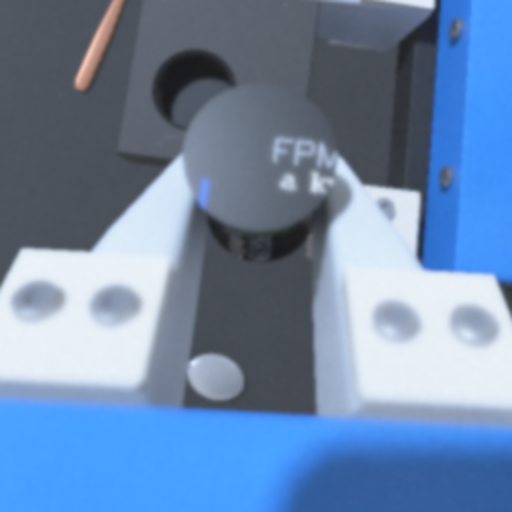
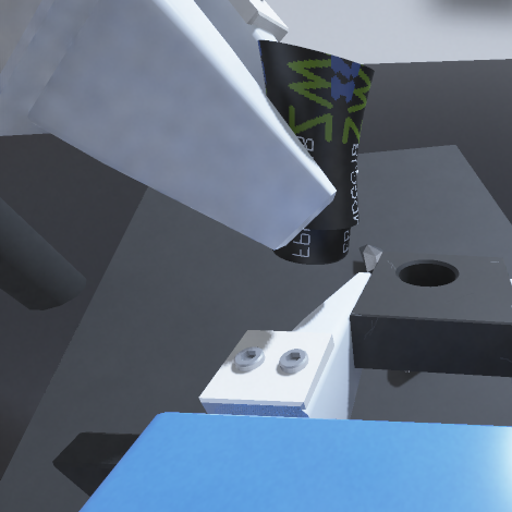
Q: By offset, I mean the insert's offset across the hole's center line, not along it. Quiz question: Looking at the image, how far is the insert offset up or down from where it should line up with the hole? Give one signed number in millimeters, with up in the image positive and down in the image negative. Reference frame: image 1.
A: -29 mm
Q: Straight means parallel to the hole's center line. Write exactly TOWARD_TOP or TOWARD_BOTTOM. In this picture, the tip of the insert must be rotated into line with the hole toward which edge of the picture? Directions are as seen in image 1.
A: TOWARD_TOP
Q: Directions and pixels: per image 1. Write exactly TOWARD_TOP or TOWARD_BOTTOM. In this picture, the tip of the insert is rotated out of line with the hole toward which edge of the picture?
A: TOWARD_BOTTOM
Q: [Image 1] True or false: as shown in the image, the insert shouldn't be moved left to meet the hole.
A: False
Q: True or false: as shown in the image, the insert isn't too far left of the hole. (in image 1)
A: True
